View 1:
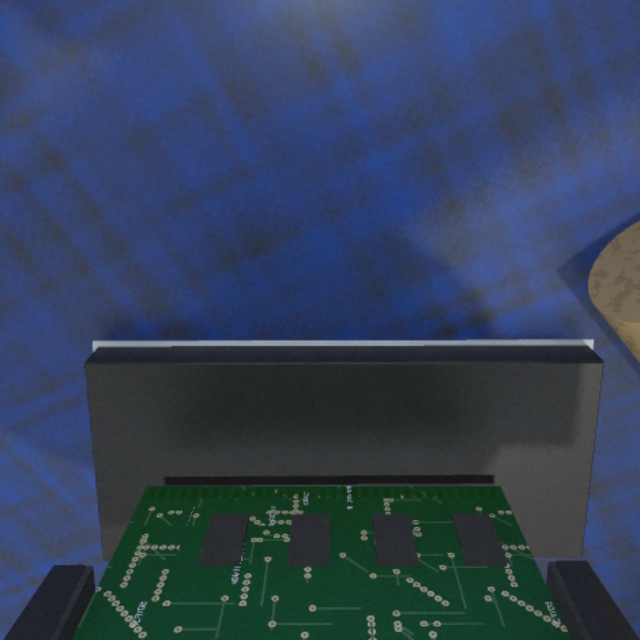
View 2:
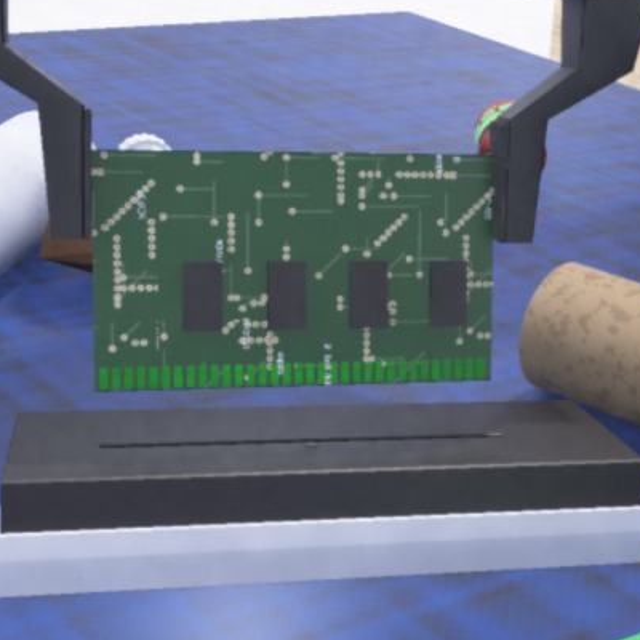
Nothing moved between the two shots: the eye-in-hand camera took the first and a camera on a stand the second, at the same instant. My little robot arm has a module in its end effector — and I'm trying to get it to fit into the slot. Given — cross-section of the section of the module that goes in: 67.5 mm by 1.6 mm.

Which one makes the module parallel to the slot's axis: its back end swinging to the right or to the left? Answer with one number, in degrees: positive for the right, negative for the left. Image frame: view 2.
1.0

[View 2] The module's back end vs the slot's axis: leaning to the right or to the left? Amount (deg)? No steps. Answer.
1.0° left

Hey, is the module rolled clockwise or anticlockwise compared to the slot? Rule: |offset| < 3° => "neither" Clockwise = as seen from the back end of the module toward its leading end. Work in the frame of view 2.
neither

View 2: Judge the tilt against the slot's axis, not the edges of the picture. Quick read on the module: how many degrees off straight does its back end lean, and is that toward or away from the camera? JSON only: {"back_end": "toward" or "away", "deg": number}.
{"back_end": "away", "deg": 2.7}

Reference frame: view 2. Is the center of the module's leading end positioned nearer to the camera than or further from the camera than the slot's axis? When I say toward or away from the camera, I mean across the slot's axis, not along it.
Further

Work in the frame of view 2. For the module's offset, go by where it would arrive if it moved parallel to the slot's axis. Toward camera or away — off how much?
4 mm away from the camera.

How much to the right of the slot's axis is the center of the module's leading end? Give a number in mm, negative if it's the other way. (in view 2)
-2

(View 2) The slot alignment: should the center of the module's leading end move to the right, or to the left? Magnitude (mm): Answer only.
2 mm right

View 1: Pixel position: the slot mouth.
(330, 481)

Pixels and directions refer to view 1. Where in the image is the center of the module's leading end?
(324, 489)

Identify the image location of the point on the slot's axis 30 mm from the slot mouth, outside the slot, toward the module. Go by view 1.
(332, 597)

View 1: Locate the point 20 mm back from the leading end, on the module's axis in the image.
(323, 563)

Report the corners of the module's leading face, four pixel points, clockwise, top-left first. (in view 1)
(154, 485), (493, 485), (493, 493), (154, 493)

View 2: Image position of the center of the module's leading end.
(299, 385)

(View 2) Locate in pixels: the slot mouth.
(308, 440)

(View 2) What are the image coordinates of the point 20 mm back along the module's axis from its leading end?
(299, 270)

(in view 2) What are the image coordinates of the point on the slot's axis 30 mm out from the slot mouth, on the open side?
(312, 267)

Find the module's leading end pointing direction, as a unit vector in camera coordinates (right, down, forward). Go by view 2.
[-0.02, 0.99, 0.10]

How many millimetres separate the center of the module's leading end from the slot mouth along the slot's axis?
9 mm

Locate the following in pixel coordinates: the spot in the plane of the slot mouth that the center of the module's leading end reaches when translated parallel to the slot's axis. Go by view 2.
(298, 434)

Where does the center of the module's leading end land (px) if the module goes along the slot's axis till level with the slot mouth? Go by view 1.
(323, 462)
